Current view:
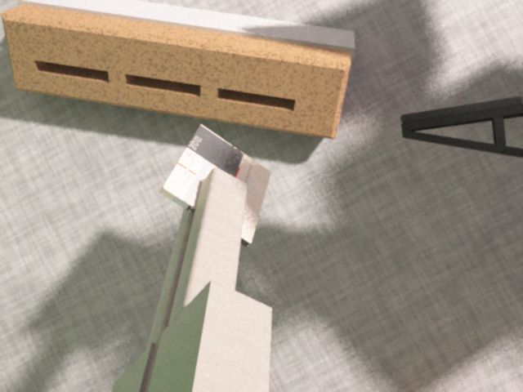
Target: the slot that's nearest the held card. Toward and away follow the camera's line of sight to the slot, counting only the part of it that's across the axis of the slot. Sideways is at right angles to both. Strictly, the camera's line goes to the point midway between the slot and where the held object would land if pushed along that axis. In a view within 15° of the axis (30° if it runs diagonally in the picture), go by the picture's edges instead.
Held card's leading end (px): (234, 150)
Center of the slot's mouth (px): (255, 99)
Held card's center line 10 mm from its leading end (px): (227, 169)
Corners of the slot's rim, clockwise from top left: (217, 88), (295, 99), (293, 111), (217, 99)
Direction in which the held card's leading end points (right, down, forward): [0.16, -0.56, 0.81]
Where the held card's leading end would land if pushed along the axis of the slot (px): (252, 107)
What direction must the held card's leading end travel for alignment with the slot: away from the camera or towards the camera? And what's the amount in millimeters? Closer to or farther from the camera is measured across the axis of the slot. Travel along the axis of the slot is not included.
Towards, 3.0 mm
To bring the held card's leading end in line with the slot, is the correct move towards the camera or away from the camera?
Towards
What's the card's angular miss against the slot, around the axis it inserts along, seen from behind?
29 degrees clockwise
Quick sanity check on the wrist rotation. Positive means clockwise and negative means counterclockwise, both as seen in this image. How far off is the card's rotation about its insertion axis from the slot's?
29°
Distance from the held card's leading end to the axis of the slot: 3.0 mm
